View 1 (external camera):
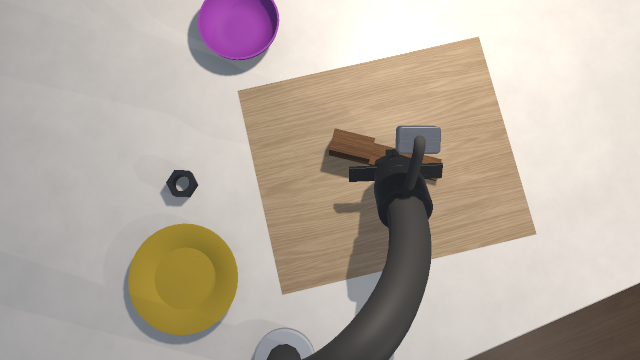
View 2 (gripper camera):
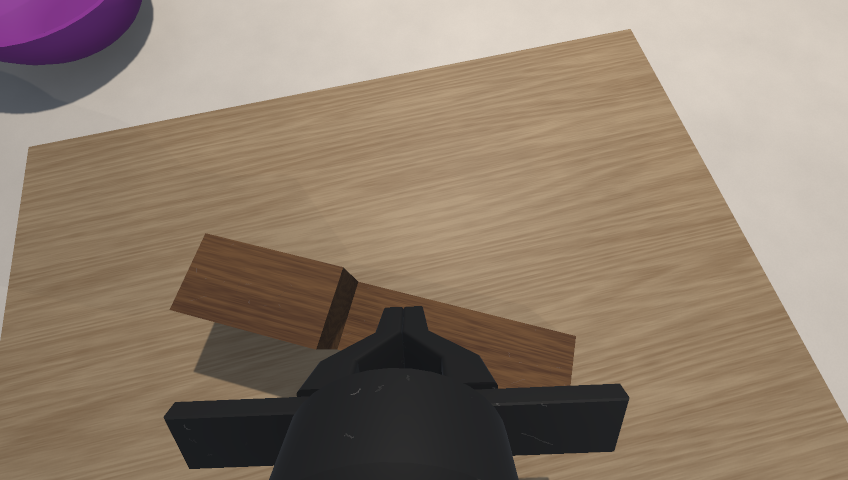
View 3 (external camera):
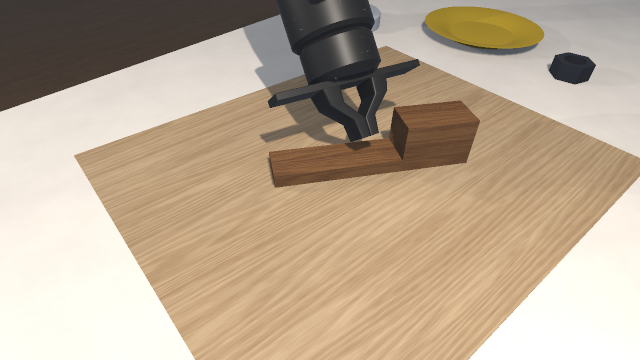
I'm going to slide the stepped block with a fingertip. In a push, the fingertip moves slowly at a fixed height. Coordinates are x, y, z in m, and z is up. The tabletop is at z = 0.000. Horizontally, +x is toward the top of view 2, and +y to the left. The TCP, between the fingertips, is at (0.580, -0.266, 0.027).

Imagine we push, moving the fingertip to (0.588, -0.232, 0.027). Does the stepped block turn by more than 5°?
No.

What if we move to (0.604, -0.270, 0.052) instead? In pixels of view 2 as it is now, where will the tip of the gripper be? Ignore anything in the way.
(411, 259)

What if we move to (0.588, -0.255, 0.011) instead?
(384, 312)
